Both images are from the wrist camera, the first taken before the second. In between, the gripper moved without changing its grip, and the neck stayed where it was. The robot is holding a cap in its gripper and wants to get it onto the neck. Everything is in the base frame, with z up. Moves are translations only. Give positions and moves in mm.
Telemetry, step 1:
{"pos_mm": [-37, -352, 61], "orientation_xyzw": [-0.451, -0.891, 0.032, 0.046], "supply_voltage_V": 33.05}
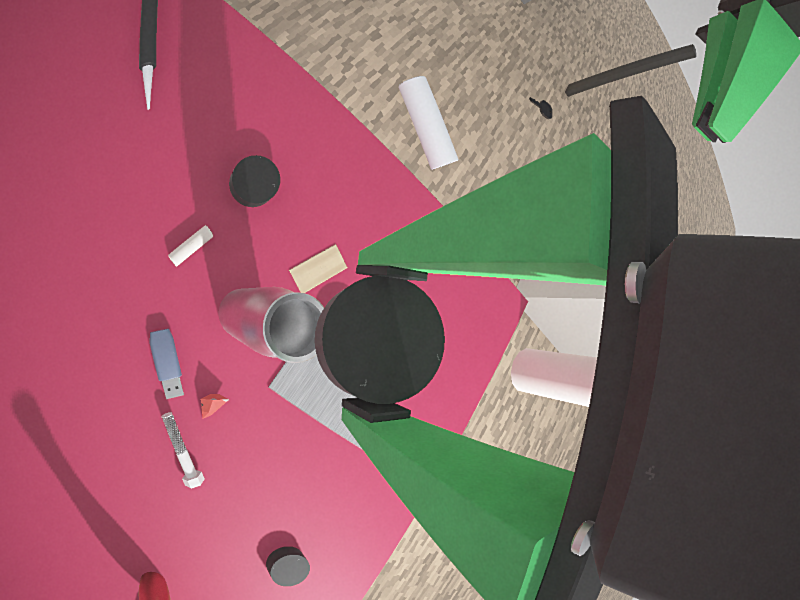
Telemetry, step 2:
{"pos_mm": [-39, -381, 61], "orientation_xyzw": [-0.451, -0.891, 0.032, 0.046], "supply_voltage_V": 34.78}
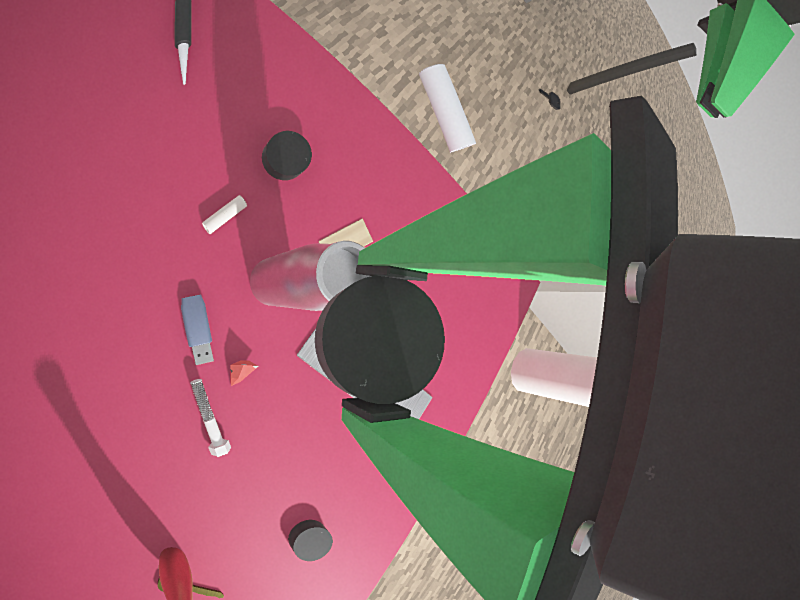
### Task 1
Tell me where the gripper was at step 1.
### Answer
[-37, -352, 61]
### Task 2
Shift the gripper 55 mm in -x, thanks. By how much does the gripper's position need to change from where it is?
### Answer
[-55, 0, 0]
